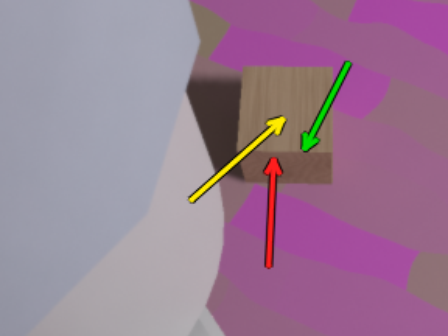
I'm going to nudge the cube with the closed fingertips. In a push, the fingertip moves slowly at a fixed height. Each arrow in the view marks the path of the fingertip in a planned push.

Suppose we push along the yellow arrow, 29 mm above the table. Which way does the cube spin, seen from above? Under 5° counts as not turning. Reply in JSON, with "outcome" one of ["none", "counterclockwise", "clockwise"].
{"outcome": "none"}
